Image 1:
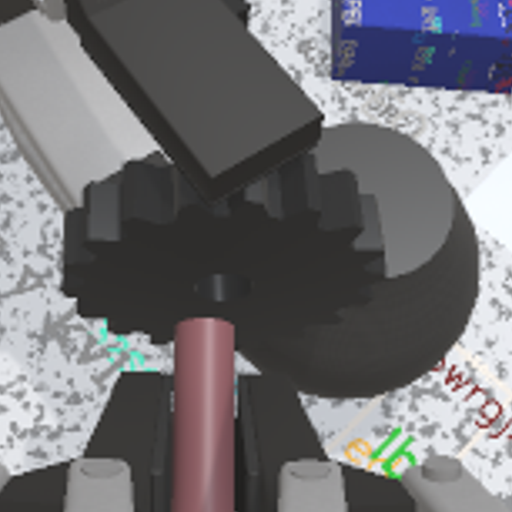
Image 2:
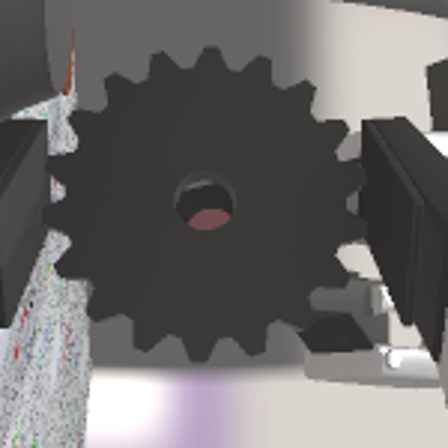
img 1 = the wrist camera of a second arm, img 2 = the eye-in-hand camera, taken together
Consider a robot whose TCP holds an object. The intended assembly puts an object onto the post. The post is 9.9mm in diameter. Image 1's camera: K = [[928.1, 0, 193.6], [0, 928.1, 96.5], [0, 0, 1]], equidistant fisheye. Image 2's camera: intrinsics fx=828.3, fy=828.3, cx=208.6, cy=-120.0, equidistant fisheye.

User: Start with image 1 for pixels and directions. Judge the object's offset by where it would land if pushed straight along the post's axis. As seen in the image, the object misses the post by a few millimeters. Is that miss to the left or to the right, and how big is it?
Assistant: To the right, 3.3 mm
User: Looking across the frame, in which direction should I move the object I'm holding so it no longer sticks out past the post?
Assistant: To the left.
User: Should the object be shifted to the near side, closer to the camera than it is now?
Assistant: Yes
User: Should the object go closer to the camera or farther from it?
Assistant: Closer
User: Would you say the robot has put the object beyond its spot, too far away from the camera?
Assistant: Yes
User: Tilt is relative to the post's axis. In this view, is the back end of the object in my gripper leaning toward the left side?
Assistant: Yes
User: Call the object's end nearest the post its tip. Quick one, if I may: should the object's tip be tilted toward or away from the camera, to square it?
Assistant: Away
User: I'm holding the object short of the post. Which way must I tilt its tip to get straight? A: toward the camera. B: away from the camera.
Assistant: B
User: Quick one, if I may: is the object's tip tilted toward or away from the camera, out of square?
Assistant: Toward
